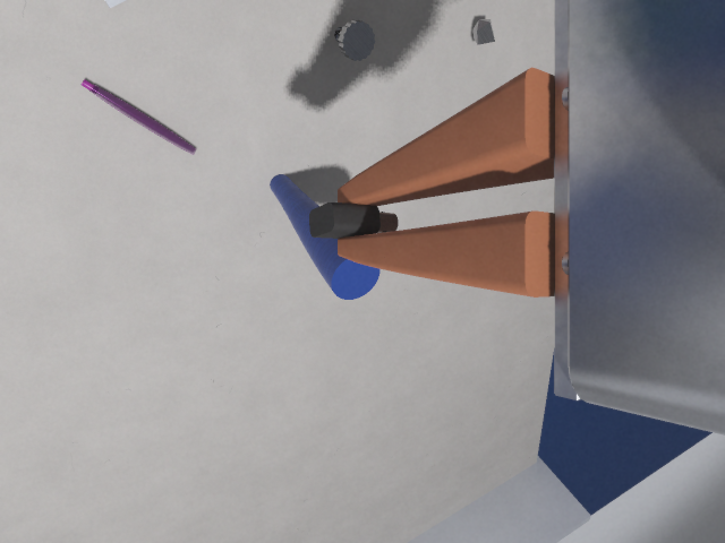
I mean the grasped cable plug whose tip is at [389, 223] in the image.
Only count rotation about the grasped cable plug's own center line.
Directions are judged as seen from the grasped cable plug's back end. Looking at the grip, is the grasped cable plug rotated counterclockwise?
yes
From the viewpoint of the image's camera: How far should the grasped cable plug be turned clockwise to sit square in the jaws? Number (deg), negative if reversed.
6
